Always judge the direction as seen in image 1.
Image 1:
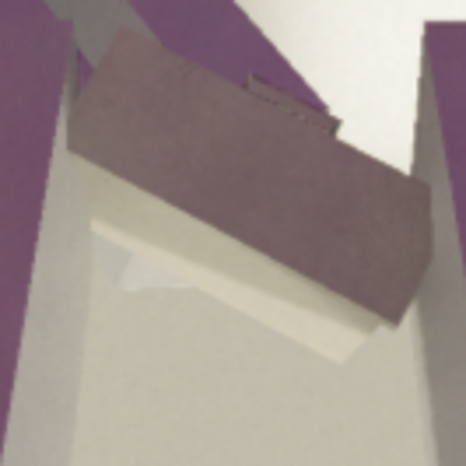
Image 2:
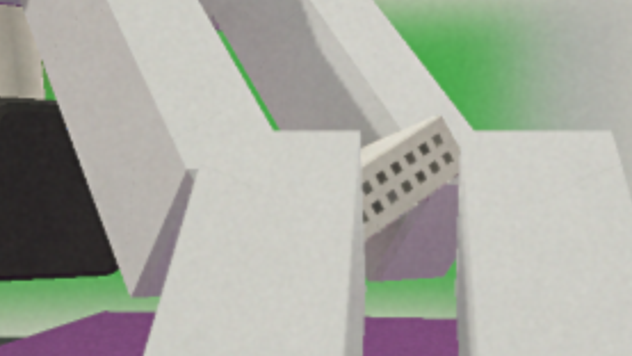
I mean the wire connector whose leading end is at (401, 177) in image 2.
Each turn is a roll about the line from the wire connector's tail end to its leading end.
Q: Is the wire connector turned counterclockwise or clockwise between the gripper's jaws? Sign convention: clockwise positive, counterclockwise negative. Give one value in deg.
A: 28
